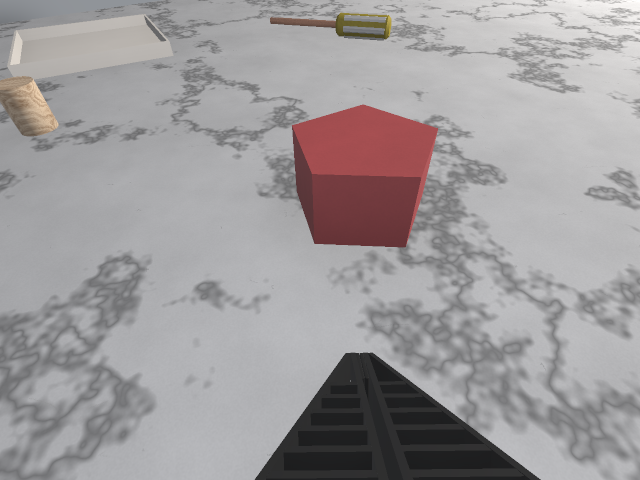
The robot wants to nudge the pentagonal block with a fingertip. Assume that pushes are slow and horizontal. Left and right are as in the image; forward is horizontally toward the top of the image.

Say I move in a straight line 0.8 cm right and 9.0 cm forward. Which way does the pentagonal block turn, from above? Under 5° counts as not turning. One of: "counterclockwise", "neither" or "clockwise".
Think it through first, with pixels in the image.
The push goes from (359, 366) to (360, 201).
In the image, it goes mostly up.
The center of mass is at (361, 175). Projected to the push's height, it's at (360, 193).
The push's line passes through the center of mass.
Pushing up, through the center of mass, slides it with almost no turn.
Answer: neither

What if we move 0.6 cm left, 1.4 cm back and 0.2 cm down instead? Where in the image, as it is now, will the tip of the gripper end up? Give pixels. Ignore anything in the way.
(342, 411)

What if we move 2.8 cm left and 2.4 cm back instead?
(268, 447)

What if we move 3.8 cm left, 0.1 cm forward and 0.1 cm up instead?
(245, 363)
